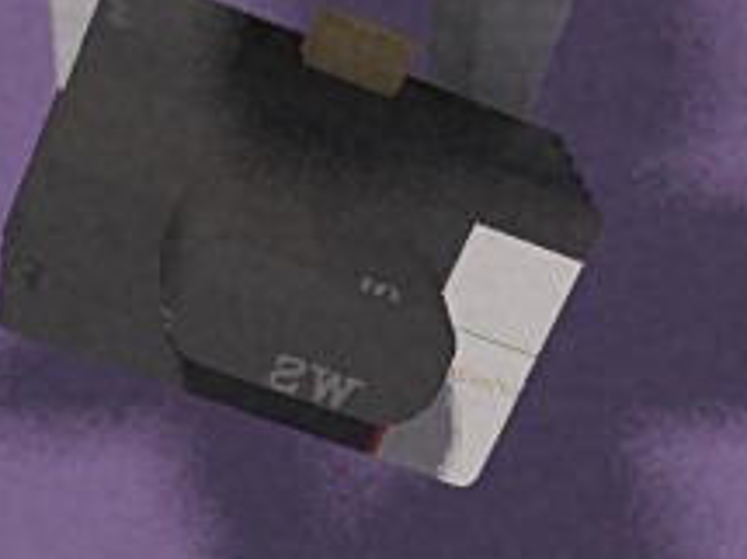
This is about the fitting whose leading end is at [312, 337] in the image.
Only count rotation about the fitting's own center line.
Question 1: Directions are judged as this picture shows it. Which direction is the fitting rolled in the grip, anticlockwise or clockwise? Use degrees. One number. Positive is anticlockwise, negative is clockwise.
-16.6
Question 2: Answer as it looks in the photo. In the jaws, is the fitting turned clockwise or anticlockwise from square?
Clockwise
